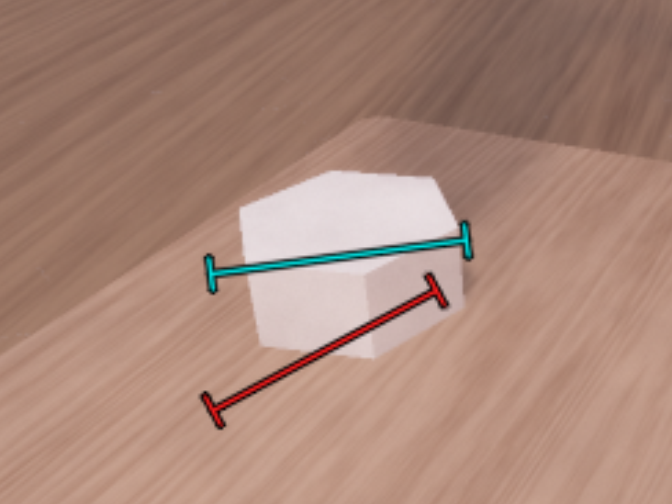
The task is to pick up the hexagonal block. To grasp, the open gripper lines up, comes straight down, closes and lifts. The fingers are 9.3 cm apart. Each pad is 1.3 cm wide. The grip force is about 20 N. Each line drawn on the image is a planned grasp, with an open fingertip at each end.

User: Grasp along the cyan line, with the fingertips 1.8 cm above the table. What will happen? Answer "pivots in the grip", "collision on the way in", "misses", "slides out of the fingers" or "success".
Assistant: success
